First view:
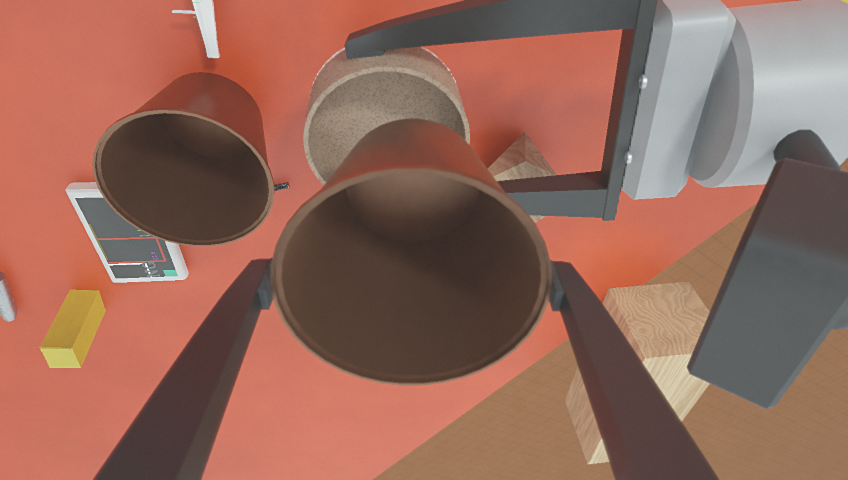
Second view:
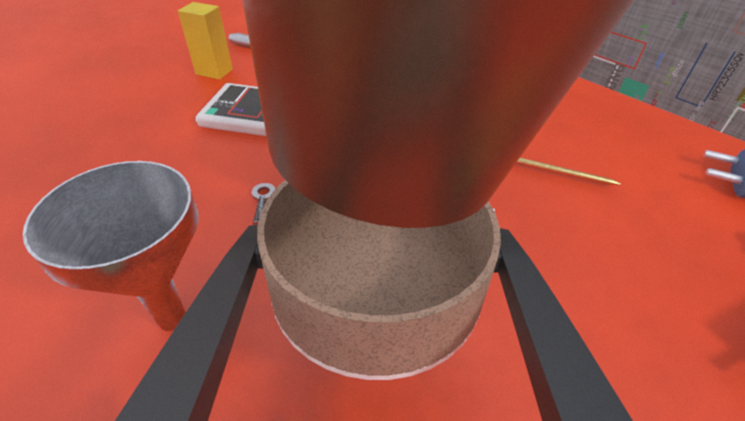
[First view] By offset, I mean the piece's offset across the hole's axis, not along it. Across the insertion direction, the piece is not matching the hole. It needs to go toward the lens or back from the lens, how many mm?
Back from the lens, 1 mm.
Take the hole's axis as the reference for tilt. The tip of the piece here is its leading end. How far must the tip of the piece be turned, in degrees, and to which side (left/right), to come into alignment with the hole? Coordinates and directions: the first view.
4 degrees, left
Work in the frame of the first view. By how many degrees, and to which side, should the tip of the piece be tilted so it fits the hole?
4° to the left
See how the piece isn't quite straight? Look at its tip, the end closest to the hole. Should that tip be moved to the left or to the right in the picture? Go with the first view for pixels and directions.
Left
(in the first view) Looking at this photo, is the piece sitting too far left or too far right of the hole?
It's sitting too far right.
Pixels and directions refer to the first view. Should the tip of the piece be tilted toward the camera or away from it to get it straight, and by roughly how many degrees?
Toward the camera, 9°
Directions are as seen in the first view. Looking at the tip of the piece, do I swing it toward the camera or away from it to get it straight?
Toward
